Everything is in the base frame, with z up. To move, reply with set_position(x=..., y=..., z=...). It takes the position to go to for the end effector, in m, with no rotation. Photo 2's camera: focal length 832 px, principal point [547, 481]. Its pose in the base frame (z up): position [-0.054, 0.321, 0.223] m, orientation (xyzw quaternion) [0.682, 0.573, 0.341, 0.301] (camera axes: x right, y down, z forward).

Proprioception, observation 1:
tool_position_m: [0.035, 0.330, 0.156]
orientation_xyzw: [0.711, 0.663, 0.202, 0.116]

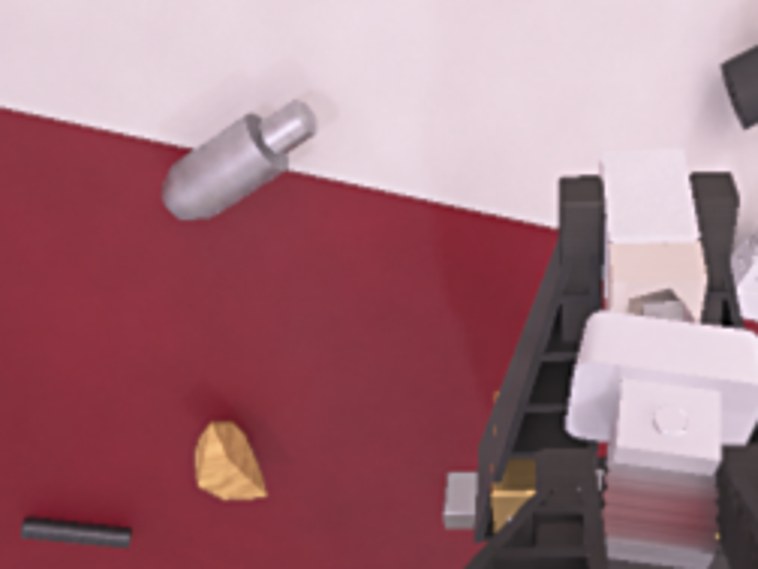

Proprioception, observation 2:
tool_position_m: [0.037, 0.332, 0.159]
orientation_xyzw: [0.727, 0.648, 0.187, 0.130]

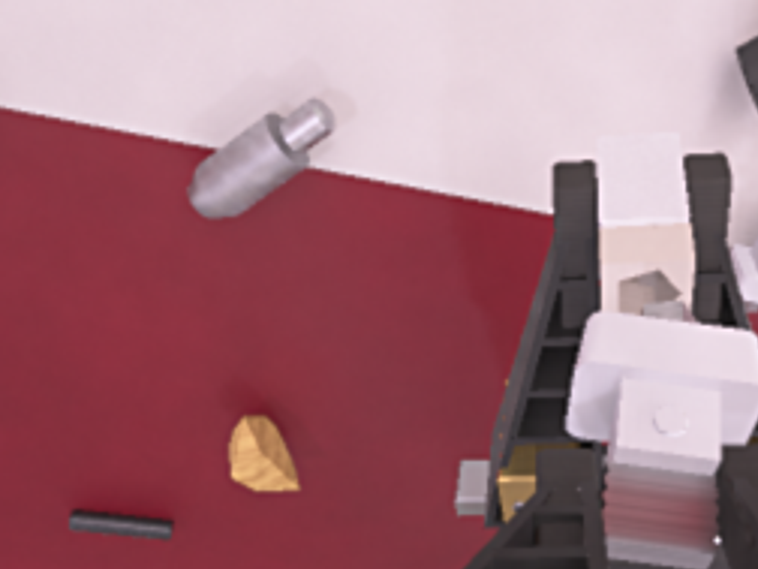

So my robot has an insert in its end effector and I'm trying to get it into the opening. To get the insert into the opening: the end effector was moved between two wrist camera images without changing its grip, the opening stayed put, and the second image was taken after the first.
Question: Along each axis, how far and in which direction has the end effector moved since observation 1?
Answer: [0.002, 0.002, 0.003]
